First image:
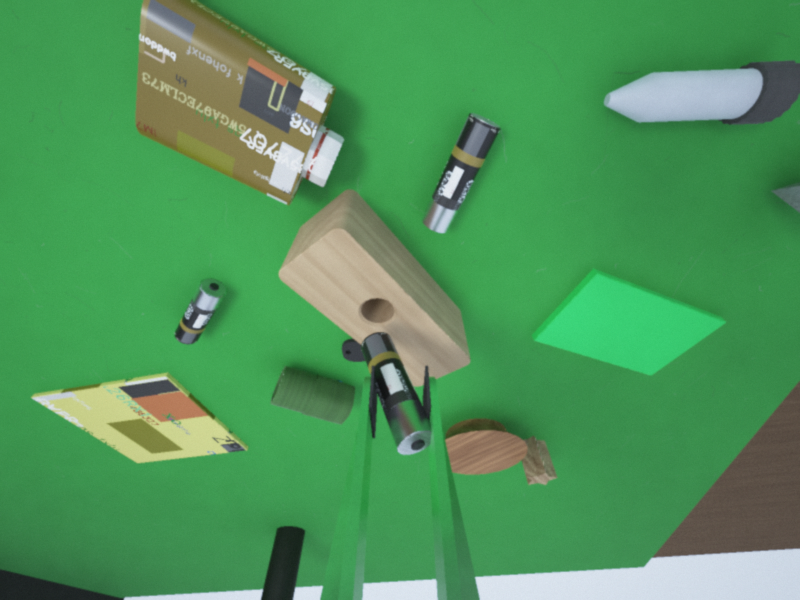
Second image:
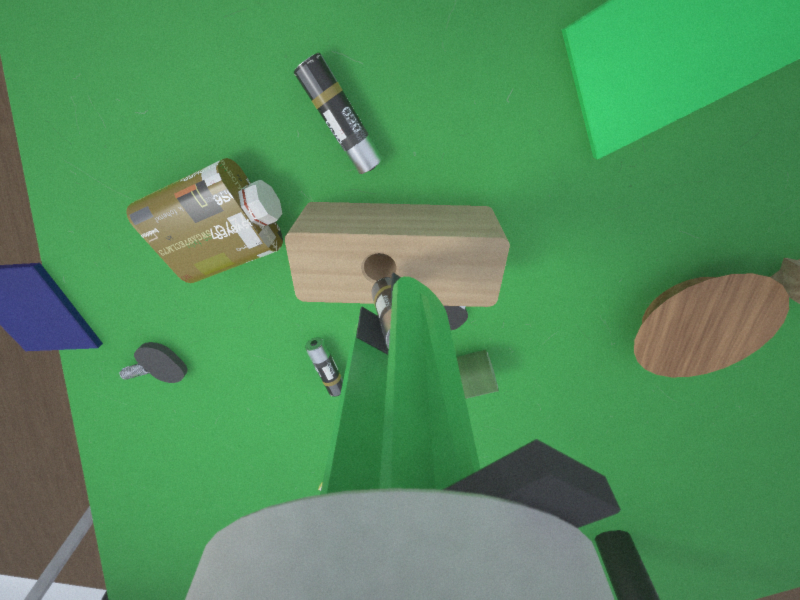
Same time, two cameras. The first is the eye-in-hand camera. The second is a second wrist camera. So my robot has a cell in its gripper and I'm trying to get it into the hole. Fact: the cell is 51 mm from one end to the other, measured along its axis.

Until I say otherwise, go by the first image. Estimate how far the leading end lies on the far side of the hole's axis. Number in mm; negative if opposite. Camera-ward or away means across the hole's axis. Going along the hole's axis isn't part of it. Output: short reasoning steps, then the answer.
The first image: leading end at (376, 343), hole at (377, 312)
The second image: leading end at (386, 291), hole at (379, 268)
Let g be the gap along the axis, d the offset away from the first image's camera, and s the offset to the right in the first image
s ≈ 0.4 mm
In the first image it looks 13.8 mm out along the axis: 0.67 g + 0.74 d = 13.8
In the second image it looks 4.6 mm across the axis (right is positive): 0.82 d + 0.58 s = 4.6
Solving: g = 14.7 mm, d = 5.3 mm
Answer: 5.3
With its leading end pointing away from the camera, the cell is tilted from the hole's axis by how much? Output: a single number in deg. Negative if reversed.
3
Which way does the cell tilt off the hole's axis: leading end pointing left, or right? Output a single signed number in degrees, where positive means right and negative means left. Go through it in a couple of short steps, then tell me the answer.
Leading end at (376, 343)
50 mm back along its center line: (417, 443)
If it were straight, that would be at (368, 452)
The difference has a component of 48.5 px right
At about 2.92 px/mm, that's 48.5 / 2.92 = 16.6 mm
Its back end leans asin(16.6 / 50) = 19° that way, so its leading end points left
Answer: -19
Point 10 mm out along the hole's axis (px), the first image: (376, 327)
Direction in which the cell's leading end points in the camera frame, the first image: [-0.33, -0.60, 0.73]
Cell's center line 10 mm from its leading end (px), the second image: (389, 298)
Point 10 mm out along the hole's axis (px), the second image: (378, 279)
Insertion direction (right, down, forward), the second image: [0.03, -0.59, 0.81]
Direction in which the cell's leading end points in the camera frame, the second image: [-0.17, -0.33, 0.93]
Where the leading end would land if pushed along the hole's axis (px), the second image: (388, 275)
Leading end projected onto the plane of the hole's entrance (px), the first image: (377, 320)
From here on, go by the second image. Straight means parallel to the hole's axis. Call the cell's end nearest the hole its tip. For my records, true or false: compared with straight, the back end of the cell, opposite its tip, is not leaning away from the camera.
True
